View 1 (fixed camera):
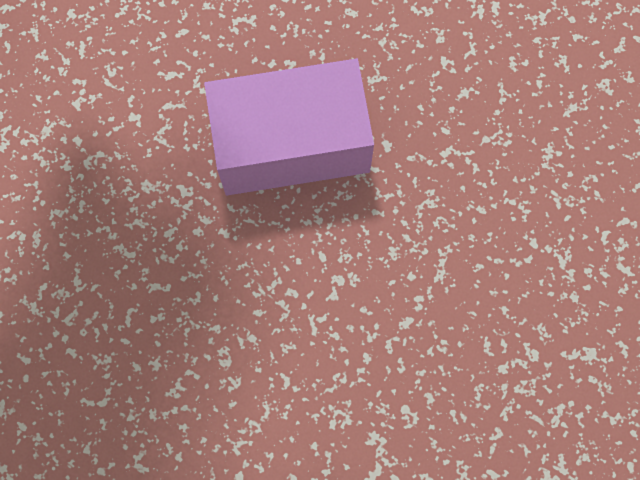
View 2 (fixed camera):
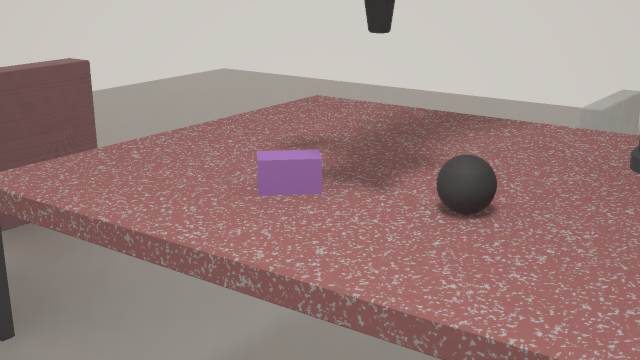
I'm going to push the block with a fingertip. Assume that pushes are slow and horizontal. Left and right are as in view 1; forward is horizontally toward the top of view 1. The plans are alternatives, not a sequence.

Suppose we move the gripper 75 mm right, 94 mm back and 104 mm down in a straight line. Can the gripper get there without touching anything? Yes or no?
Yes

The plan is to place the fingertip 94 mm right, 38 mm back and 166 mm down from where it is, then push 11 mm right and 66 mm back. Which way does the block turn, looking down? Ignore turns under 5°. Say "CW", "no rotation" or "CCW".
CW

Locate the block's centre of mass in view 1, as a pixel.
[289, 128]

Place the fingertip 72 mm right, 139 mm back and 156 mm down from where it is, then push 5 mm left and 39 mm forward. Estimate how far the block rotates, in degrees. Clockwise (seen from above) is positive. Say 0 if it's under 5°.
29

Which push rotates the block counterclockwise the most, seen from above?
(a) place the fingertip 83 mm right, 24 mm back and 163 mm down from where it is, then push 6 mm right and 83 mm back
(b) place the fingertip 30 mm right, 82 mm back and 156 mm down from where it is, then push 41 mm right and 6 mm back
(a)

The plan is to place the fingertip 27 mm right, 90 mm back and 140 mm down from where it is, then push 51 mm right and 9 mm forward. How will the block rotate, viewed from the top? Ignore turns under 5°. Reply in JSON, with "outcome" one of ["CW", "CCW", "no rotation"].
{"outcome": "CW"}

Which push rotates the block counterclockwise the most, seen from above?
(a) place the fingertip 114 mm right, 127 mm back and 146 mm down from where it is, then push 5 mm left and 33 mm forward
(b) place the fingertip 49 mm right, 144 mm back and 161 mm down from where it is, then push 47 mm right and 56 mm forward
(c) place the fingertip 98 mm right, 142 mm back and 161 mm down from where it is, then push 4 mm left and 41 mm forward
(a)

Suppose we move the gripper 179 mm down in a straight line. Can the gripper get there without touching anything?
No

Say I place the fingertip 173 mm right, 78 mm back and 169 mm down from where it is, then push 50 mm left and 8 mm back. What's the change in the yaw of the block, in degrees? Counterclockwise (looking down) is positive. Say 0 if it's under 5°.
0
